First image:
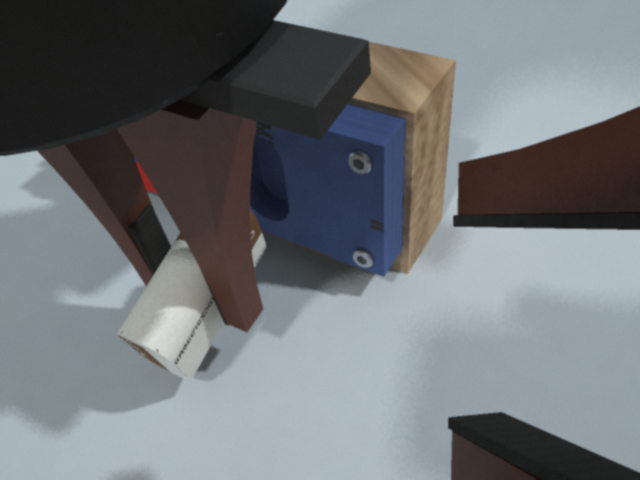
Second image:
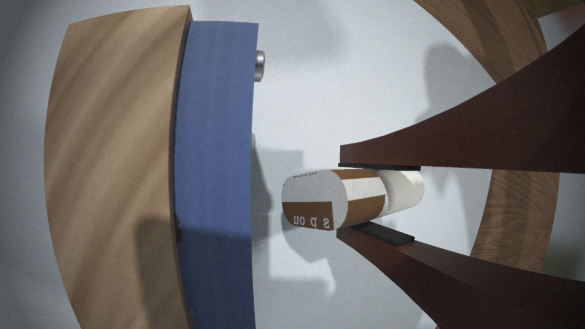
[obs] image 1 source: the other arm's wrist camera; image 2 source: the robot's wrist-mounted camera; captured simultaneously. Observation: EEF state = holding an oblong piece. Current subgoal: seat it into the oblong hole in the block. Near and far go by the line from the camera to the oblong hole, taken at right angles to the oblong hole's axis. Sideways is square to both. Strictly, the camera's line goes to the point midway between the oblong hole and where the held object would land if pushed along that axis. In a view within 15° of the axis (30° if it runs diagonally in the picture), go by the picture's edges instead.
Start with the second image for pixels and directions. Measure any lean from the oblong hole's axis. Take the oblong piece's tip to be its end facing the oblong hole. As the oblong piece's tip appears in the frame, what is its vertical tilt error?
Tip tilted down
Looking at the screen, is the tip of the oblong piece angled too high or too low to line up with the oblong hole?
Too low
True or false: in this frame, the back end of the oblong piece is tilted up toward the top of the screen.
True
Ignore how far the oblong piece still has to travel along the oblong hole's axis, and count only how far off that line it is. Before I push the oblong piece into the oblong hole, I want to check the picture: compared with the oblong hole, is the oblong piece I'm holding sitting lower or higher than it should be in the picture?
higher
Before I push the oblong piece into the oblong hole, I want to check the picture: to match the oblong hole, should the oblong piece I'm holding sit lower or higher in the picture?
lower
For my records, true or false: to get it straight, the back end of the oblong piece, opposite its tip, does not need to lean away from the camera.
True
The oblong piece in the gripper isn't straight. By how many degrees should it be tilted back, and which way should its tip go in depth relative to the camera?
17°, tip away from the camera
